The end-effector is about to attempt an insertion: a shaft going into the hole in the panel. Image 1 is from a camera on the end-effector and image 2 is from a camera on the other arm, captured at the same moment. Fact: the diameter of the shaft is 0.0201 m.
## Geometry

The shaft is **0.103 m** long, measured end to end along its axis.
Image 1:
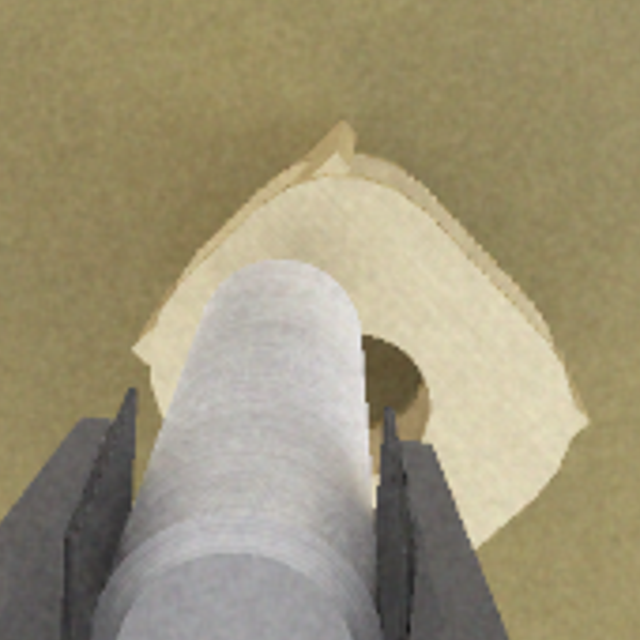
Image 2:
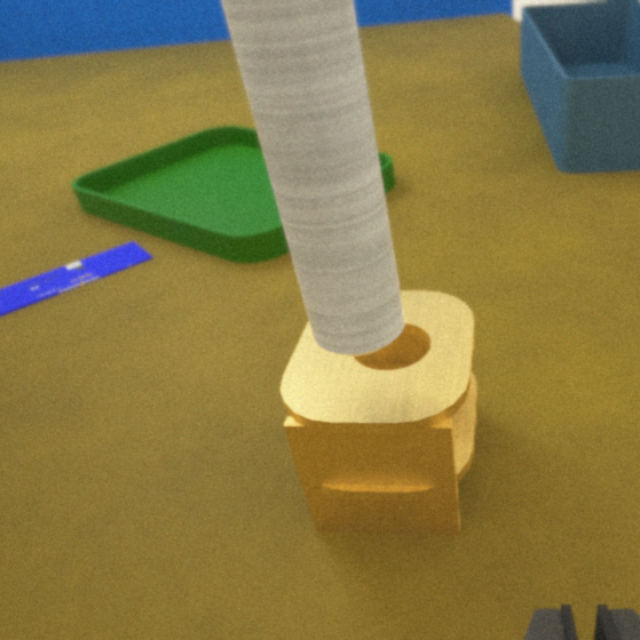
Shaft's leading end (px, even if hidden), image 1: [280, 336]
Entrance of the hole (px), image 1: [355, 407]
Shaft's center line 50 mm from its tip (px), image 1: [265, 446]
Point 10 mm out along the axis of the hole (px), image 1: [354, 427]
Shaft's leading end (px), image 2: [361, 333]
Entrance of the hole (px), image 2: [391, 345]
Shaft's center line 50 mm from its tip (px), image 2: [309, 98]
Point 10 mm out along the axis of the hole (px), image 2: [387, 312]
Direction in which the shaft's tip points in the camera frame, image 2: [0.08, 0.80, 0.59]
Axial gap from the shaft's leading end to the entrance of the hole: 15.2 mm
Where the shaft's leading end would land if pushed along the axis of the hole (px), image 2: [370, 386]
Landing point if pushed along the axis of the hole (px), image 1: [287, 310]
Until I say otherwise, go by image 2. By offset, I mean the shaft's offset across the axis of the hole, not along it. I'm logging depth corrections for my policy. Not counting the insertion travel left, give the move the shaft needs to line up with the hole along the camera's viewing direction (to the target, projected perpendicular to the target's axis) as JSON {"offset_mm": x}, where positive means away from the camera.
{"offset_mm": 14.7}
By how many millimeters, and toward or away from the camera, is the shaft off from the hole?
14.7 mm toward the camera.
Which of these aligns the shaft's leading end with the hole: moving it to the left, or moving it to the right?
Right
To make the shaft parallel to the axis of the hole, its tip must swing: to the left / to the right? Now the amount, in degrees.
Left, 2 degrees
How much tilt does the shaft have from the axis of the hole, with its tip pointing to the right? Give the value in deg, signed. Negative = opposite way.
2
